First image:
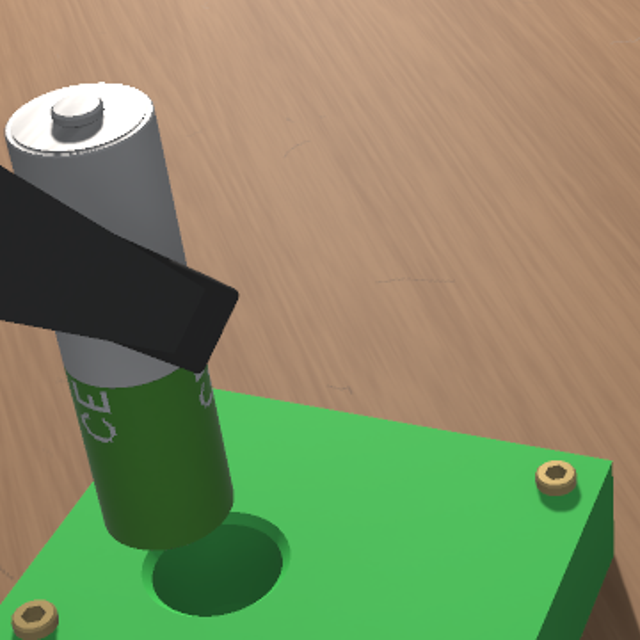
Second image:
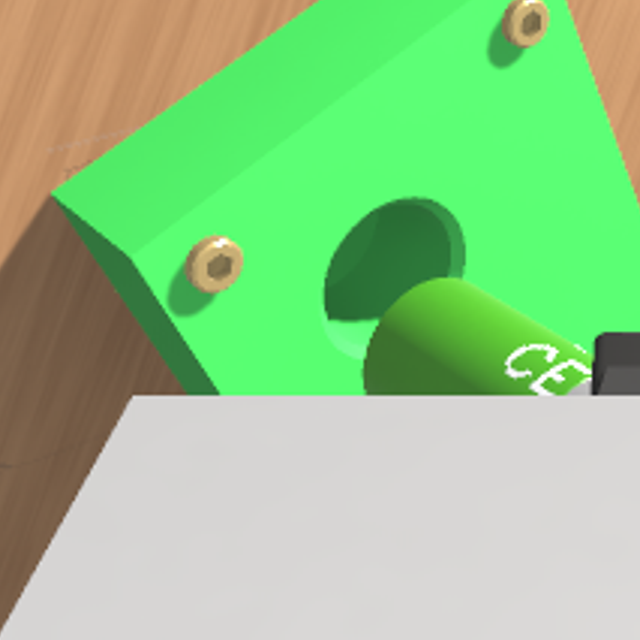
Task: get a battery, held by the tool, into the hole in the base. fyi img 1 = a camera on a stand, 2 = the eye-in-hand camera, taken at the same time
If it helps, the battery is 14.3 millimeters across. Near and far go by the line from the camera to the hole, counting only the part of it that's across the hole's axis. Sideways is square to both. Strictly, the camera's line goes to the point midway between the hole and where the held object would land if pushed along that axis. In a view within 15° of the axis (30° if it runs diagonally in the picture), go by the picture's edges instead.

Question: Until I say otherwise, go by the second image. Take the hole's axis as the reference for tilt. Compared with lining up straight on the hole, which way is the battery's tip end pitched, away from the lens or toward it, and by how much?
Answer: Away from the lens, 2°
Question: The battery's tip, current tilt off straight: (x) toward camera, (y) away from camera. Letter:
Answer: y
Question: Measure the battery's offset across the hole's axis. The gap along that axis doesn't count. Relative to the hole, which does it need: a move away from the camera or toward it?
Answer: away
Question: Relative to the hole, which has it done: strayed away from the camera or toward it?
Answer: toward
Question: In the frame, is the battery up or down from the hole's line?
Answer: It's down from the line in the frame.
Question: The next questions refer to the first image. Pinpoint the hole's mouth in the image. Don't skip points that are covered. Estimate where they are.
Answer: (216, 562)
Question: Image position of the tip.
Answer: (169, 508)
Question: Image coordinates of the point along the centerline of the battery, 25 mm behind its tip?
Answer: (127, 325)
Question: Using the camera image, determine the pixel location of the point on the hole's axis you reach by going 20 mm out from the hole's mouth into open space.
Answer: (192, 430)
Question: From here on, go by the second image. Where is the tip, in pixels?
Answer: (427, 350)
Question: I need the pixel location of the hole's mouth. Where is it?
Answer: (395, 279)
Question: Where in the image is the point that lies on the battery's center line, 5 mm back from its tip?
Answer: (460, 371)
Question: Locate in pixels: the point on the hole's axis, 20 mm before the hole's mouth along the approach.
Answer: (524, 365)
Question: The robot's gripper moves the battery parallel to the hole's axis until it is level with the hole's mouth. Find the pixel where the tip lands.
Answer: (352, 297)
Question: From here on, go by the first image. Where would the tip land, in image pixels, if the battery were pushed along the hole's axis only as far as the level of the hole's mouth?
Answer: (185, 587)
